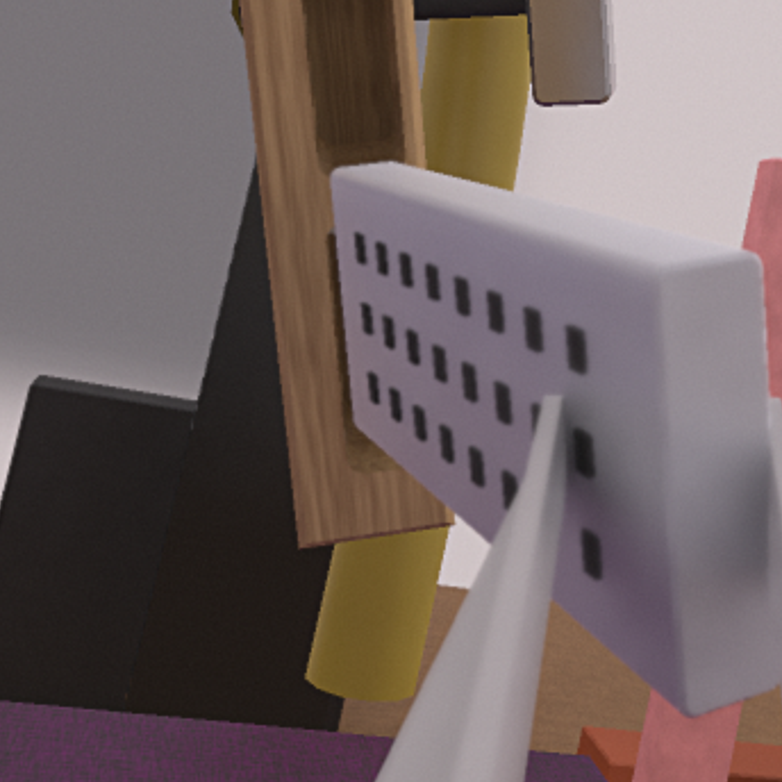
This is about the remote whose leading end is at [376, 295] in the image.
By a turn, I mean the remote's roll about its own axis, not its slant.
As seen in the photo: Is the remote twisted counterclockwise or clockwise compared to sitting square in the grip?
Counterclockwise
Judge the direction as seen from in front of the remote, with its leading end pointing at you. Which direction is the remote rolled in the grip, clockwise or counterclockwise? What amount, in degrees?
Clockwise, 5°
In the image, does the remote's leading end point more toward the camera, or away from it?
Away
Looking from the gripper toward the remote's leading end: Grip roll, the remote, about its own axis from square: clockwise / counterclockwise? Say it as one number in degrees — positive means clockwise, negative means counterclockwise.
-5
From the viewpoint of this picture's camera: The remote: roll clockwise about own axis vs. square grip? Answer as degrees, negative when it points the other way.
-5
